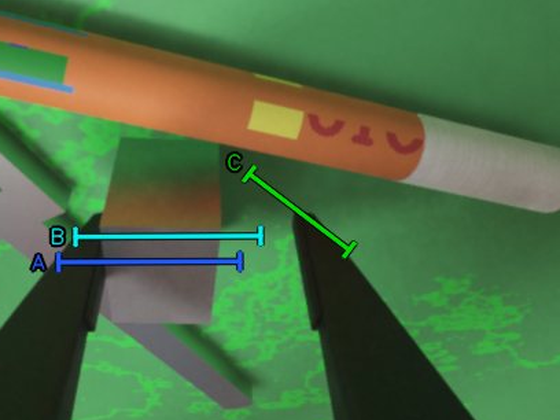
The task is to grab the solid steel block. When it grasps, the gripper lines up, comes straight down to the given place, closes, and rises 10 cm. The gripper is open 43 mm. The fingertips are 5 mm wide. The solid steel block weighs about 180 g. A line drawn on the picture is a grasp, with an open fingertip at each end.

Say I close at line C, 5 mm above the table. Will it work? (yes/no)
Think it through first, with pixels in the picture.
Open fingertips: [249, 173] and [349, 249]
Way in: a finger hits the solid steel block at [220, 235].
Answer: no
